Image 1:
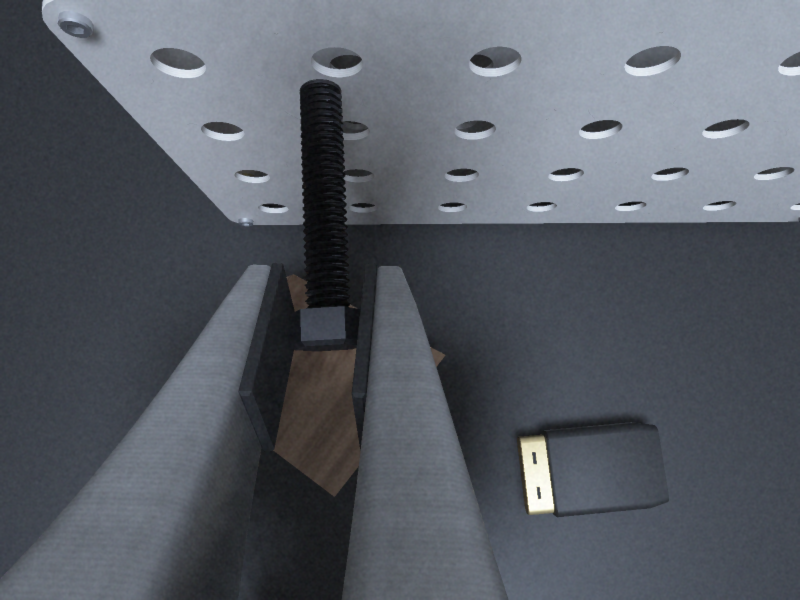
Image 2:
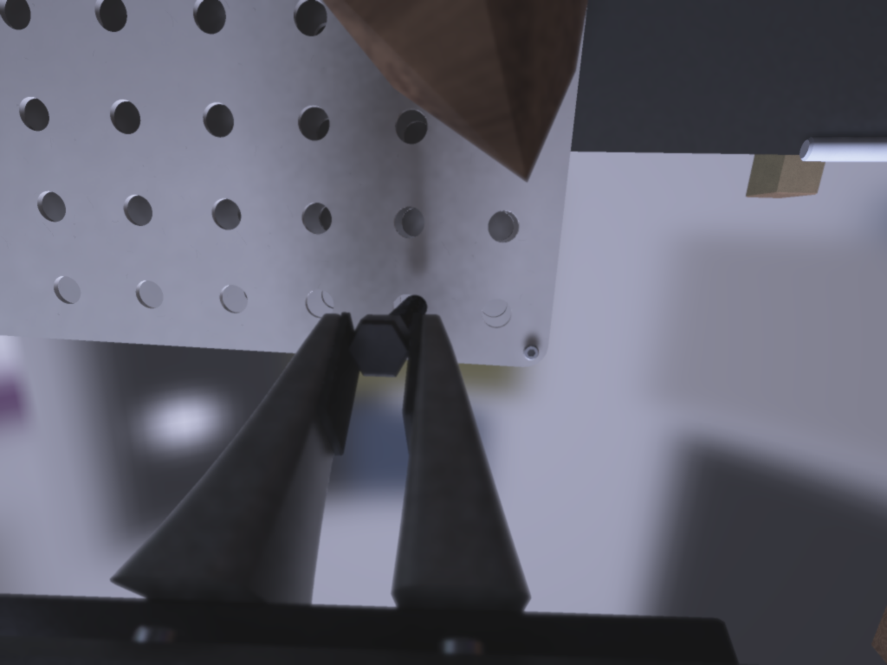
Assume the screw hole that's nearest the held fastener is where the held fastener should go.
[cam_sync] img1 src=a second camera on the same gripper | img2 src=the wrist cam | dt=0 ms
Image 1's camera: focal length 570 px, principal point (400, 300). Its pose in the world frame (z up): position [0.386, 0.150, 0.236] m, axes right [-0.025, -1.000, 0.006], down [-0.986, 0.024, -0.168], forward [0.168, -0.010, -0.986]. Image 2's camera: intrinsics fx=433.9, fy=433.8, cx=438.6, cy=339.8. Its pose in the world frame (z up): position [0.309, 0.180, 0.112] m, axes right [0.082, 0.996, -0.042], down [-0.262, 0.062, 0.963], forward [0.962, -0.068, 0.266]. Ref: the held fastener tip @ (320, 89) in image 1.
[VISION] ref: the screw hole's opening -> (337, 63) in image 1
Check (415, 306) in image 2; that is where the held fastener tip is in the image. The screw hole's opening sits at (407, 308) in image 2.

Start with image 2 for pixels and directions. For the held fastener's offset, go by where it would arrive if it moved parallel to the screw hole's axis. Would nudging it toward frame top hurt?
Yes

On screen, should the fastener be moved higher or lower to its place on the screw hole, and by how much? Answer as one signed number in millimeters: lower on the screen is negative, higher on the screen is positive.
-1.5 mm

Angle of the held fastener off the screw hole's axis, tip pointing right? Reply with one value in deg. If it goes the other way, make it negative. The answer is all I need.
3

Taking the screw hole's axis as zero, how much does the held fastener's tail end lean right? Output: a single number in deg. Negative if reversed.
-3
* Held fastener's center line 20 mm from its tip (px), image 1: (324, 192)
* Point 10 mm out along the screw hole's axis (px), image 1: (336, 113)
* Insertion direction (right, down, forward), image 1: [-0.01, -0.99, 0.17]
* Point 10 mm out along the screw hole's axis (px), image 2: (402, 315)
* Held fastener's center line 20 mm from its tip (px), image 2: (403, 320)
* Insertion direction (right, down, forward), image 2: [0.07, -0.26, 0.96]
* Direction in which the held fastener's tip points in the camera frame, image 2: [0.11, -0.26, 0.96]
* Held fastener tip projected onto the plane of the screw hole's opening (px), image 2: (417, 304)
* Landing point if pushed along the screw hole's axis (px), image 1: (320, 68)
